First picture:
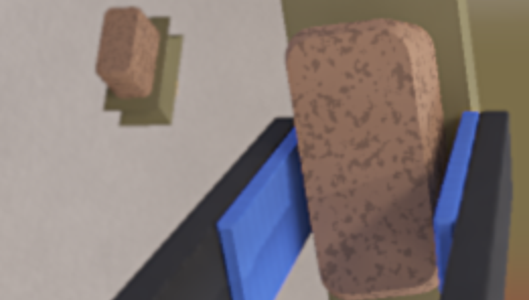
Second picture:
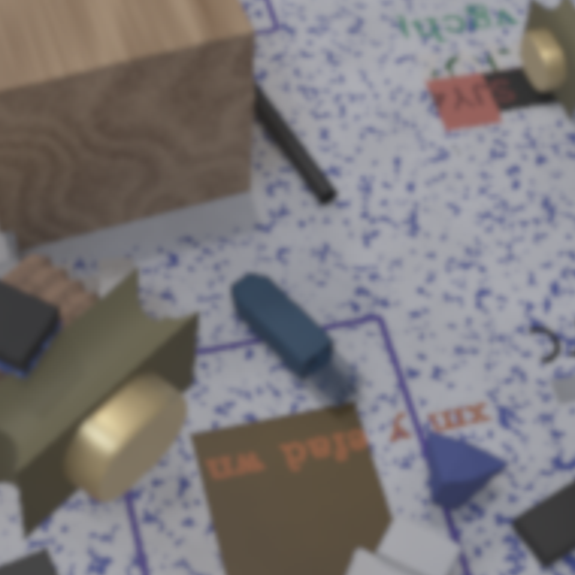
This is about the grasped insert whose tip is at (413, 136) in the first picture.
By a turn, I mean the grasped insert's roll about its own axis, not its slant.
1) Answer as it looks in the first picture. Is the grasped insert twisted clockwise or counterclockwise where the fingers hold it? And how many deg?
5° counterclockwise
